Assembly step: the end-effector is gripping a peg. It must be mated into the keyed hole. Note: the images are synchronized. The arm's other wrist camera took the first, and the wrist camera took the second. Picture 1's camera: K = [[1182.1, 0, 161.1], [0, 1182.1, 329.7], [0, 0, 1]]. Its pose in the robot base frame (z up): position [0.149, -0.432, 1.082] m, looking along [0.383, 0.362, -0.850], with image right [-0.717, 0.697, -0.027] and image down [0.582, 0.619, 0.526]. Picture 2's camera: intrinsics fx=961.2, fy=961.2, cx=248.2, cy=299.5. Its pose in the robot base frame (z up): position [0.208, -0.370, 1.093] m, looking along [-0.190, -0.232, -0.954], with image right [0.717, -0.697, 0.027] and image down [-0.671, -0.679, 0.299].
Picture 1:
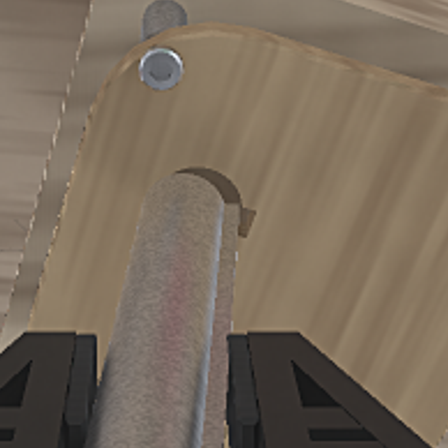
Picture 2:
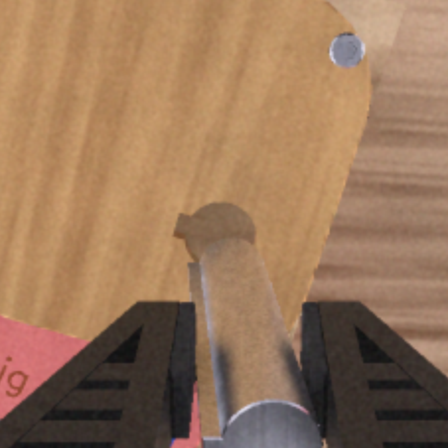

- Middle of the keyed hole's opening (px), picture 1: [196, 208]
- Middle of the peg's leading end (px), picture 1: [183, 211]
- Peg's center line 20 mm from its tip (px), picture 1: [167, 307]
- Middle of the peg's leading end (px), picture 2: [231, 269]
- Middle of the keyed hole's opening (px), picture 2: [220, 237]
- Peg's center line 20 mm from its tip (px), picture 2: [243, 324]
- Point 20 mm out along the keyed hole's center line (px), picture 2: [220, 279]
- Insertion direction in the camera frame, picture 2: [-0.03, -0.30, 0.95]
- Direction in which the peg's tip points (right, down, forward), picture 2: [-0.08, -0.33, 0.94]
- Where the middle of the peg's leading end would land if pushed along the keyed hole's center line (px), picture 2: [230, 256]
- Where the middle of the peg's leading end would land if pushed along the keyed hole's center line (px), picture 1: [184, 185]
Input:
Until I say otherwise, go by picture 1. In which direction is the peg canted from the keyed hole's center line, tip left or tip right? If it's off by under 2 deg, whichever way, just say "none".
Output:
Right
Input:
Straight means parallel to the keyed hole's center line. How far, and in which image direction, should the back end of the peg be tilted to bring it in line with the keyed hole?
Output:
3° to the right
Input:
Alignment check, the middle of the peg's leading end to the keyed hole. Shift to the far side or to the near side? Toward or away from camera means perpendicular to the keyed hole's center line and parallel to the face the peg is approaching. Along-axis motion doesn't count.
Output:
Far side
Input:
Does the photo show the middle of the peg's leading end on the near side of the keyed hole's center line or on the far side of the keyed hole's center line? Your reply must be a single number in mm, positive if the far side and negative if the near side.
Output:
-3
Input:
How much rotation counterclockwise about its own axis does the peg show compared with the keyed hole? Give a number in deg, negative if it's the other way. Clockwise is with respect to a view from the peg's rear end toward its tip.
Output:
17
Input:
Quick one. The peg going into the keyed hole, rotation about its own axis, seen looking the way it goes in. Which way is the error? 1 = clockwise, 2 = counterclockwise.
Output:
2
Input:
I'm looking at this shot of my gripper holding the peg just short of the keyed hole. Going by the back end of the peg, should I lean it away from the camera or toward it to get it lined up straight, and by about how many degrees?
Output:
Away from the camera, 2°
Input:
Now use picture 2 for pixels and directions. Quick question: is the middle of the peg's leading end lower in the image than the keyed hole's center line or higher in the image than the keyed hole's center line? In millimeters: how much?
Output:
3 mm lower
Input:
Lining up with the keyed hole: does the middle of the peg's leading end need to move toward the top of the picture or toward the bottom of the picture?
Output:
Up
